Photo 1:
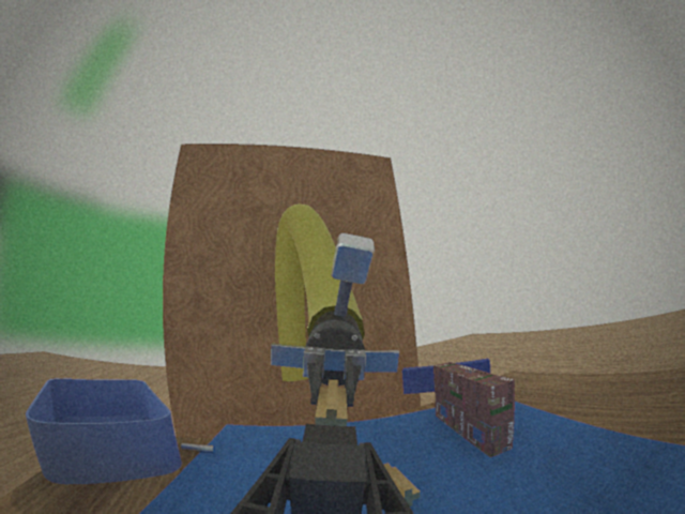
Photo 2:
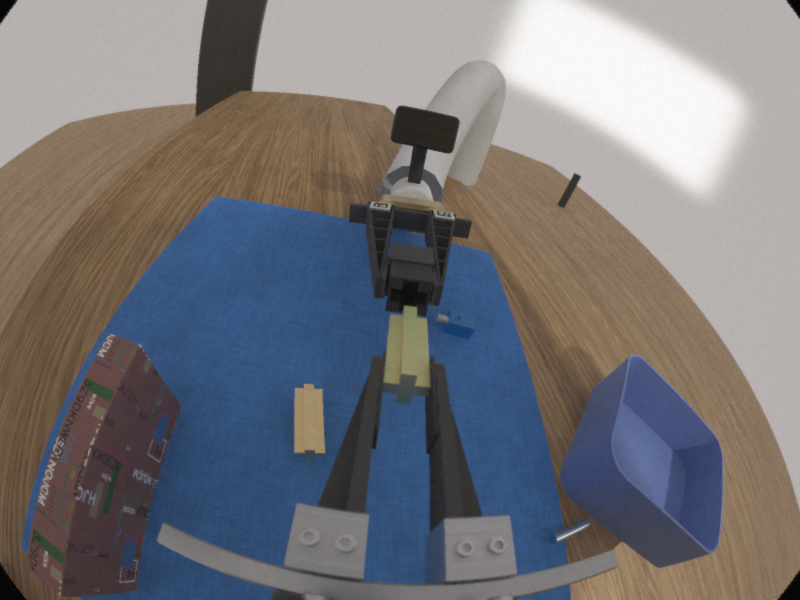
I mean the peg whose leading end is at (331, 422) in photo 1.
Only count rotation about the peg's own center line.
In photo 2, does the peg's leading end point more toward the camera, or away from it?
away
